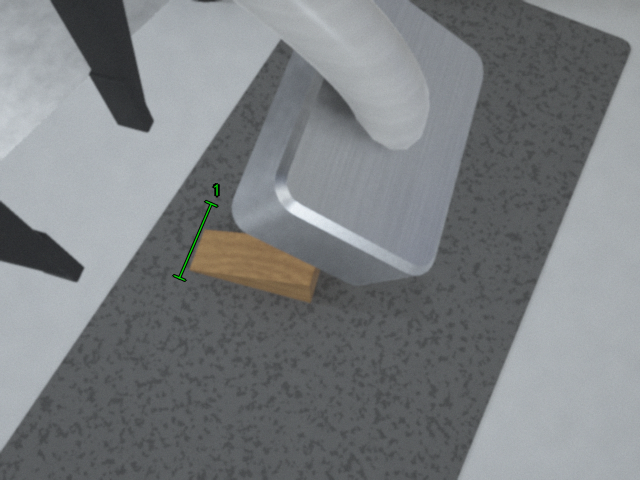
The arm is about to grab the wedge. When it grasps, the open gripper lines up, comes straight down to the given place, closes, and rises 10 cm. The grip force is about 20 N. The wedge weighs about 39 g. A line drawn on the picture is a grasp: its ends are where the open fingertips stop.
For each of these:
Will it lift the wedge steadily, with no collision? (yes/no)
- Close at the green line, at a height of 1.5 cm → no
